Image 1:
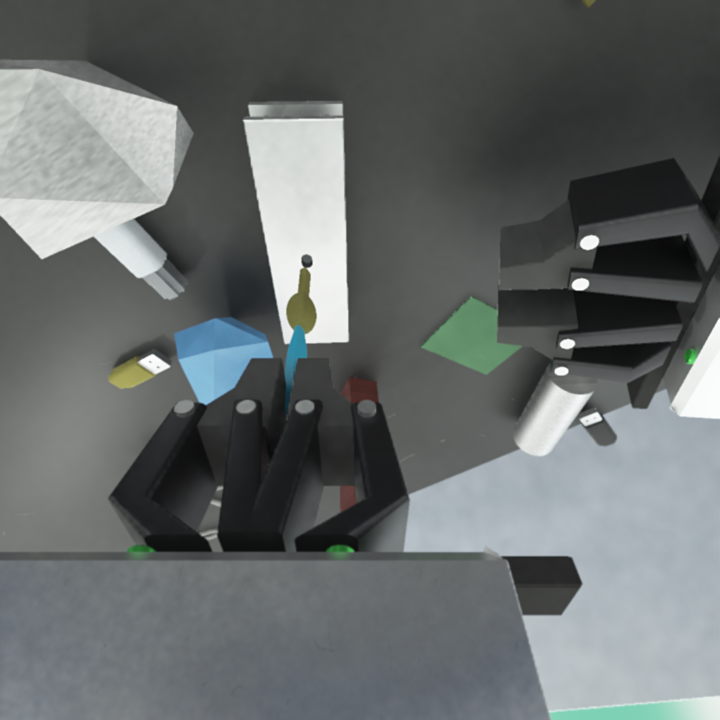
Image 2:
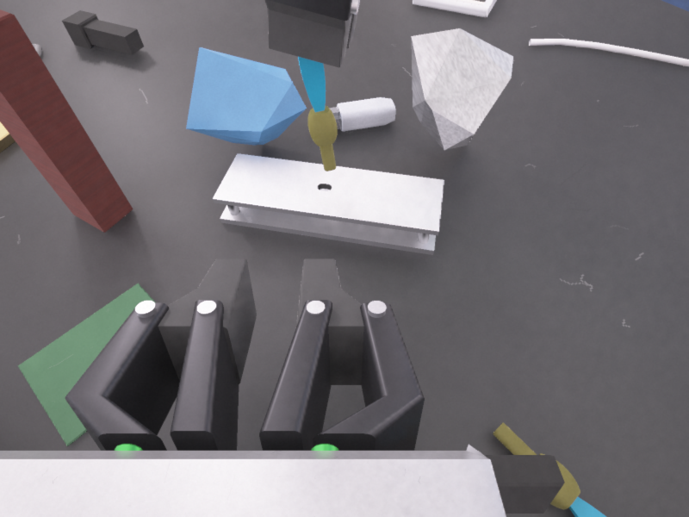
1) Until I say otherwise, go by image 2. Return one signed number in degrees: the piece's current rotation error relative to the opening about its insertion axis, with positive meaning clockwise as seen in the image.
-23.6
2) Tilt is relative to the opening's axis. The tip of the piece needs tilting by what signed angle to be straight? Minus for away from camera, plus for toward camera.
-4.1°
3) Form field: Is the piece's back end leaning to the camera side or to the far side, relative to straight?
The back end leans 4.1° to the far side.
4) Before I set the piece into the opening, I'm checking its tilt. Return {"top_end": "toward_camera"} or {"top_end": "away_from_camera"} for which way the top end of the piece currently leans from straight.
{"top_end": "away_from_camera"}
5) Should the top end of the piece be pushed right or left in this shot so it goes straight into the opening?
Right.
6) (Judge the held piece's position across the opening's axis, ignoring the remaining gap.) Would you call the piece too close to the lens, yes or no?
Yes
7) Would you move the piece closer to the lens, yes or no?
No
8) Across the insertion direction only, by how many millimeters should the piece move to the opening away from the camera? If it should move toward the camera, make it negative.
+1 mm
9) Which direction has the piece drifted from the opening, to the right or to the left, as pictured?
It has drifted to the right.
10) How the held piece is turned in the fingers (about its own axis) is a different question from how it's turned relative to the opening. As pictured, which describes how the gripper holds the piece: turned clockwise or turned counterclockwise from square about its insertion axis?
It's held turned counterclockwise from square.
